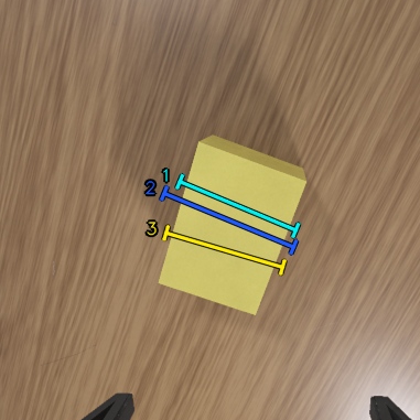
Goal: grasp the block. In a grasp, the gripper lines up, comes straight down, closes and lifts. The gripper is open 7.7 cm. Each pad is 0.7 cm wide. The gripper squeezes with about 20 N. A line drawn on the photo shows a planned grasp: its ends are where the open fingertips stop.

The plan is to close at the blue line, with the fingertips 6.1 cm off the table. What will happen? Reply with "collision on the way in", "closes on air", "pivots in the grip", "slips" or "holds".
closes on air
